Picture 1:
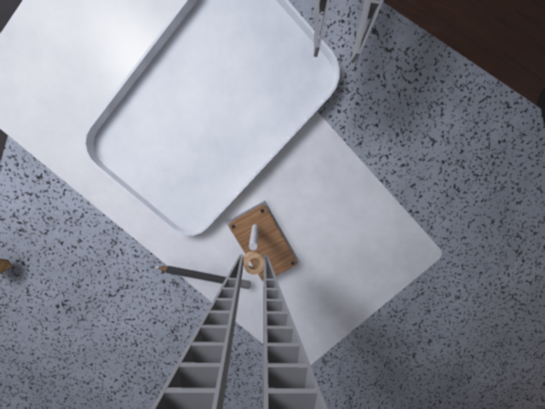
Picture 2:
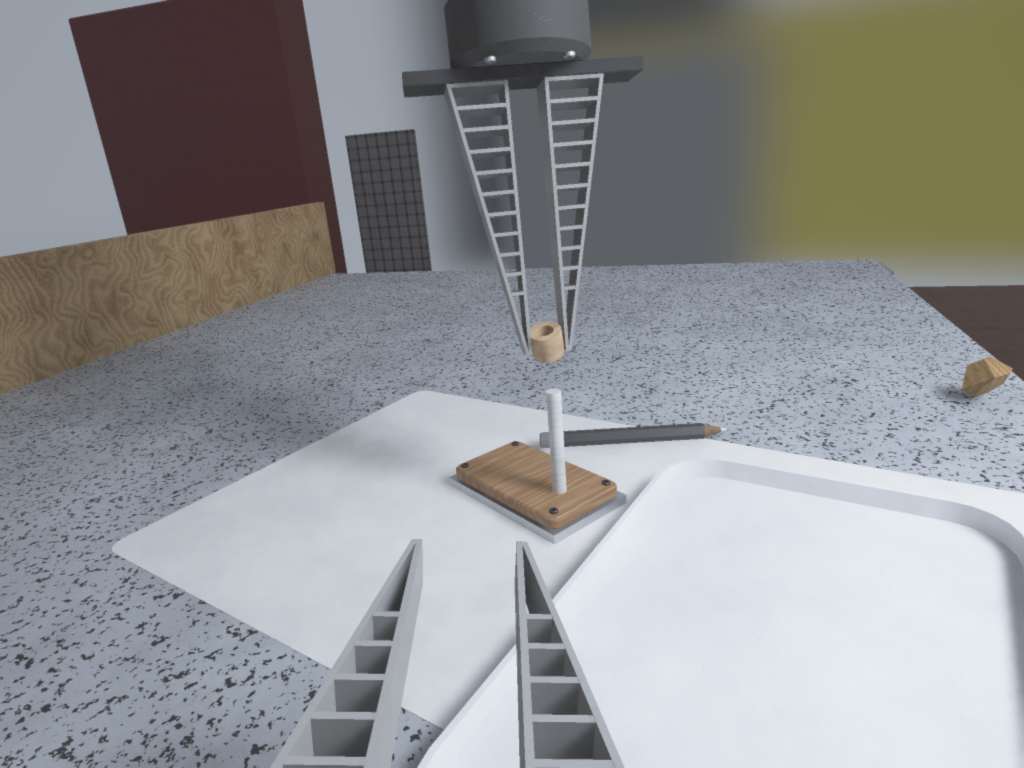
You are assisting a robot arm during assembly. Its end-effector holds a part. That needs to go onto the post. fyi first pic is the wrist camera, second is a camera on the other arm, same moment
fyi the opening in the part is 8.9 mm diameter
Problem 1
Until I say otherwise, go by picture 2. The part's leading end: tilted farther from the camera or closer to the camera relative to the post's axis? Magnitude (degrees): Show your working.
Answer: If it were straight, the part would be seen about 73° from end-on
It's seen about 54° from end-on
Its tail end leans 73 - 54 = 19° closer to the camera, so its leading end points farther from the camera
Final answer: 19° farther
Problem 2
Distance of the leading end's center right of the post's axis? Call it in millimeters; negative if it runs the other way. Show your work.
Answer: Leading end at [548, 353], post at [553, 391]
Gap along the axis ≈ 18.4 mm
Pushed straight on, it lands at [551, 388]
Its miss has a component of 2.2 px left
Scale that way ≈ 1.99 px/mm
Offset = 2.2 / 1.99 = 1.1 mm
Final answer: -1.1
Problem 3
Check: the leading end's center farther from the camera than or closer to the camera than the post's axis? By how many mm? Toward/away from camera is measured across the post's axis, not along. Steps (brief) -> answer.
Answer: Picture 2: leading end at [548, 353], post at [553, 391]
Picture 1: leading end at [252, 260], post at [253, 246]
Let g be the gap along the axis, d the offset away from picture 2's camera, and s the offset to the right in picture 2
s ≈ -1.1 mm
In picture 2 it looks 18.8 mm out along the axis: 0.94 g + 0.35 d = 18.8
In picture 1 it looks 11.6 mm out along the axis: 0.39 g + 0.92 d - 0.1 s = 11.6
Solving: g = 18.2 mm, d = 4.8 mm
Final answer: 4.8 mm farther
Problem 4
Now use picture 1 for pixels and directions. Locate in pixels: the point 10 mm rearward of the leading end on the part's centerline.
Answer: [253, 262]
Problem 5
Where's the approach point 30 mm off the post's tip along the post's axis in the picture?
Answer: [251, 261]
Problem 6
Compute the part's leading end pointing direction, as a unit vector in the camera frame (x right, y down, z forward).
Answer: [-0.19, 0.09, 0.98]
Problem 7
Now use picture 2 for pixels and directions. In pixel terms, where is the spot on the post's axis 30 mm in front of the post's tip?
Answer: [550, 333]
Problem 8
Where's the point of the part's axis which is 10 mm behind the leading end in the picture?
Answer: [545, 337]
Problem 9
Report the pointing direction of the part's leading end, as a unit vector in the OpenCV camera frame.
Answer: [0.18, 0.77, 0.61]
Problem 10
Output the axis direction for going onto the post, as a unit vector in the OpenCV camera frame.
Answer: [0.08, 0.94, 0.34]
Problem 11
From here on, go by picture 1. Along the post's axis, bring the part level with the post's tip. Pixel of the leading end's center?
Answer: [253, 251]
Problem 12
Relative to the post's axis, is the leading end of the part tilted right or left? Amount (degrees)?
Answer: 8° left
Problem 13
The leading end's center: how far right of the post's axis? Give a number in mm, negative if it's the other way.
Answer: 0.6
